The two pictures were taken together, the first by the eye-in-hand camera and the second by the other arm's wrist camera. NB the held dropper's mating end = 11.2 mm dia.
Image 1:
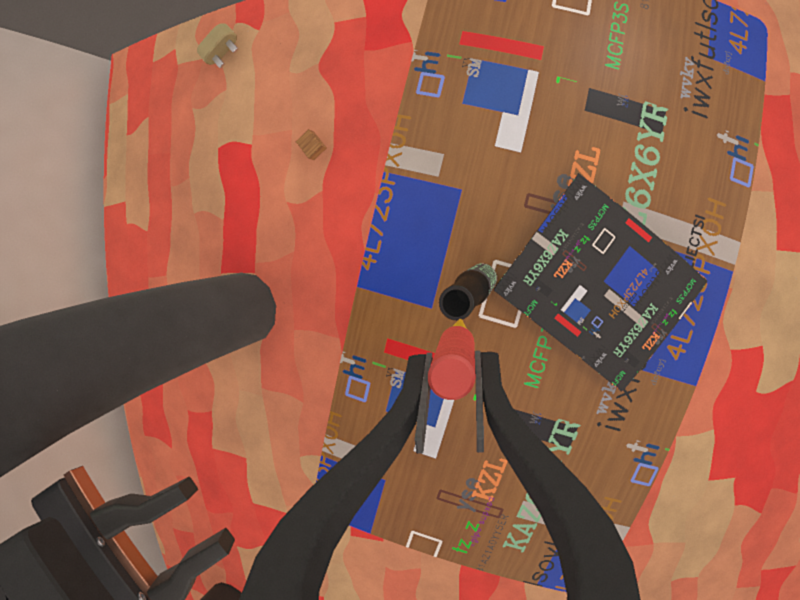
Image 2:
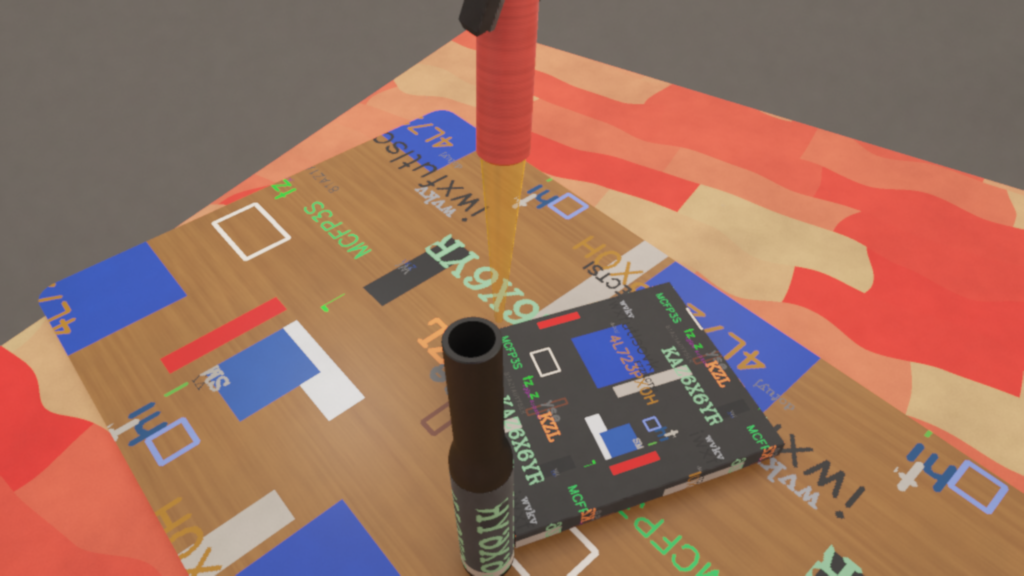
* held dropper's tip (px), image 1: (460, 321)
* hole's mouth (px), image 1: (456, 303)
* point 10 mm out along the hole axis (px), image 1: (453, 306)
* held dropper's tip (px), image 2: (498, 320)
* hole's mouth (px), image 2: (471, 338)
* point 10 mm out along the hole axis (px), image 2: (470, 317)
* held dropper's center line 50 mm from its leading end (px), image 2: (502, 169)
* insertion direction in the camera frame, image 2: [0.01, 0.69, 0.72]
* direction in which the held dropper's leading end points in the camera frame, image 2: [-0.03, 0.77, 0.64]
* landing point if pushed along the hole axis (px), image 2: (499, 341)
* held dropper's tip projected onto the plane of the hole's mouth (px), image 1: (463, 317)
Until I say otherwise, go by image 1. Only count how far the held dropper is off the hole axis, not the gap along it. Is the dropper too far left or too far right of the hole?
right
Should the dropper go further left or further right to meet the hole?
left
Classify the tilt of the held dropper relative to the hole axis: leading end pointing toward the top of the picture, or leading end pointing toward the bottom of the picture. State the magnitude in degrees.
down, 2°
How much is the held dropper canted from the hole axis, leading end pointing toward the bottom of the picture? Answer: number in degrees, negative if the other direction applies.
2
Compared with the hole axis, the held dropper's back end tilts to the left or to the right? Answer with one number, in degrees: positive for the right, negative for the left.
6
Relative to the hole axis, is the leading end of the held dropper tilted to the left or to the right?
left
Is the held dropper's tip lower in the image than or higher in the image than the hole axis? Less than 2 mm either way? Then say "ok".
lower
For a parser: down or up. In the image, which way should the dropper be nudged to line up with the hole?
up
